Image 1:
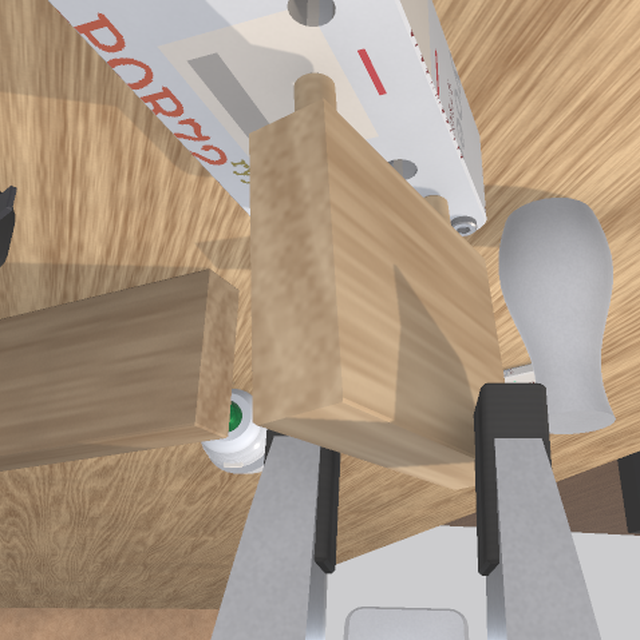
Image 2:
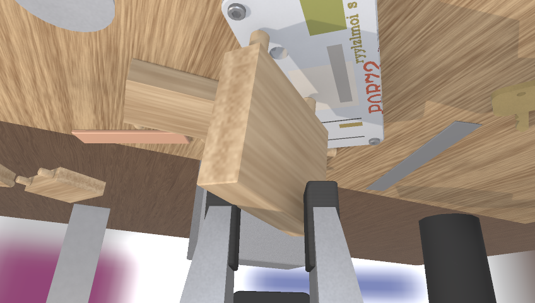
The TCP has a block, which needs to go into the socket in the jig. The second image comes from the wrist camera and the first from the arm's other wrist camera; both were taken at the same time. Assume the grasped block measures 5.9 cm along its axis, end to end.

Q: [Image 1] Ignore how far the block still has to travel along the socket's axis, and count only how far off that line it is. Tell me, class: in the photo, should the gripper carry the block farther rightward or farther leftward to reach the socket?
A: It should carry it farther leftward.
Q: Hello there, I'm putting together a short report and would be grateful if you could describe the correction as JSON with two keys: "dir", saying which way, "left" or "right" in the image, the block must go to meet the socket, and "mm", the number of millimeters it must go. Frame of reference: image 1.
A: {"dir": "left", "mm": 3.3}
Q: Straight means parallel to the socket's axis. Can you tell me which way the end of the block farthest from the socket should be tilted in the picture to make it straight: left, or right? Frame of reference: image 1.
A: Left
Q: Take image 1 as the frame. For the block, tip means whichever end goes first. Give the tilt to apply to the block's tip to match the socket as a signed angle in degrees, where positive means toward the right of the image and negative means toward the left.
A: +4°
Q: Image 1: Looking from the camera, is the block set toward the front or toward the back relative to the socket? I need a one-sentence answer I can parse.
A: It is set toward the back.
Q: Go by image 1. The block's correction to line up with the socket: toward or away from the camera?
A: Toward
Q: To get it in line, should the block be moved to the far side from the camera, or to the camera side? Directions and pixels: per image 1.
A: To the camera side, 11.9 mm.
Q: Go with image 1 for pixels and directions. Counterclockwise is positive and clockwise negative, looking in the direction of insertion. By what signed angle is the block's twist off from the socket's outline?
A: +11°
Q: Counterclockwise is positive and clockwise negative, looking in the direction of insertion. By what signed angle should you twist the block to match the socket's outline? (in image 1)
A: -11°
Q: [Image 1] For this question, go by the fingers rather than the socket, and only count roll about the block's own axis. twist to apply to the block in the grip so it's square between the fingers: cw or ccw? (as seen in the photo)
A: cw
